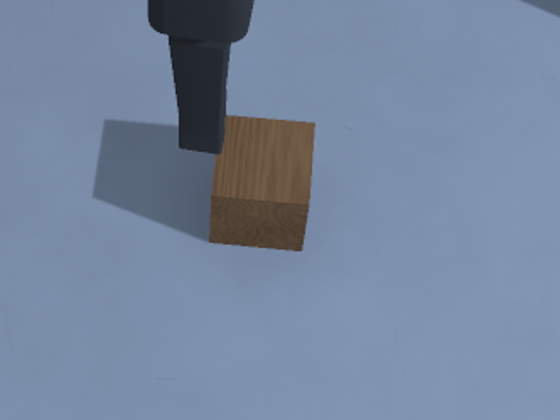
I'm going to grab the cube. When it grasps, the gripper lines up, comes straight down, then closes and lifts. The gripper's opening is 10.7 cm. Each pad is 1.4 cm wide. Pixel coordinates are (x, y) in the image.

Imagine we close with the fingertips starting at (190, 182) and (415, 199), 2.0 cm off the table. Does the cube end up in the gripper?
Yes
